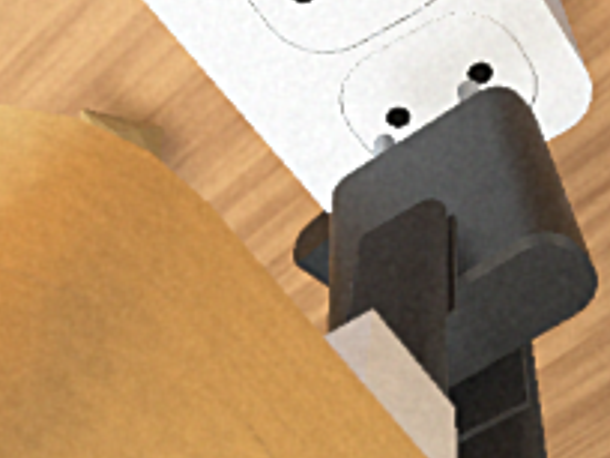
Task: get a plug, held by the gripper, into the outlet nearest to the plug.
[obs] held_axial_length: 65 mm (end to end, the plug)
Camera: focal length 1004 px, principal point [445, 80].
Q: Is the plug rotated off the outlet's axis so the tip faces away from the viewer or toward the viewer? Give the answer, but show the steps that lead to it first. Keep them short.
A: Tip at [426, 116]
50 mm back along its center line: [451, 270]
If it were straight, that would be at [445, 305]
The difference has a component of 32.1 px toward the viewer
At about 5.1 px/mm, that's 32.1 / 5.1 = 6.3 mm
Its back end leans asin(6.3 / 50) = 7° that way, so its tip points away from the viewer
Answer: Away

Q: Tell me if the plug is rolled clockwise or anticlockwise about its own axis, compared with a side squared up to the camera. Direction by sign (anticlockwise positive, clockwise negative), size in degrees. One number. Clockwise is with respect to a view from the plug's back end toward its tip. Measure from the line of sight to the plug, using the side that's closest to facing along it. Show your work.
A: Across its tip, its midline runs from [376, 148] to [477, 83]
Square to the camera, that would run from [365, 126] to [486, 106]
So it's rolled about 25° anticlockwise
Answer: 25

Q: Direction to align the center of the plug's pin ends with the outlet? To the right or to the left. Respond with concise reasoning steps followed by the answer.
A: Tip at [426, 116], outlet at [438, 95]
Gap along the axis ≈ 10.2 mm
Pushed straight in, it lands at [423, 87]
Its miss has a component of 14.3 px to the left
Scale that way ≈ 5.05 px/mm
Offset = 14.3 / 5.05 = 2.8 mm
Answer: Right

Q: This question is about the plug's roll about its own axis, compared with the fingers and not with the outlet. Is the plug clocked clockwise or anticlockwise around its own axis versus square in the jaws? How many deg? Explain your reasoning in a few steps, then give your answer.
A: Across its tip, its midline runs from [376, 148] to [477, 83]
Square in the fingers, that would run from [375, 148] to [477, 83]
So it's rolled about 0°
Answer: 0°

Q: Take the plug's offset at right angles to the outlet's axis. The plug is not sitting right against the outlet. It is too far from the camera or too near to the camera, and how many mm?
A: Too near to the camera, by 2.3 mm.

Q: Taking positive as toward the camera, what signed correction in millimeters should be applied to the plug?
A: -2.3 mm

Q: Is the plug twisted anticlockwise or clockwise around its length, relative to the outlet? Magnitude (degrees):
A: Anticlockwise, 2°

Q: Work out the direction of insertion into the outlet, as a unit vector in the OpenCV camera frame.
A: [-0.07, -0.52, 0.85]

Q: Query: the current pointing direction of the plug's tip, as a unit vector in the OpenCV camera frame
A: [-0.09, -0.41, 0.91]
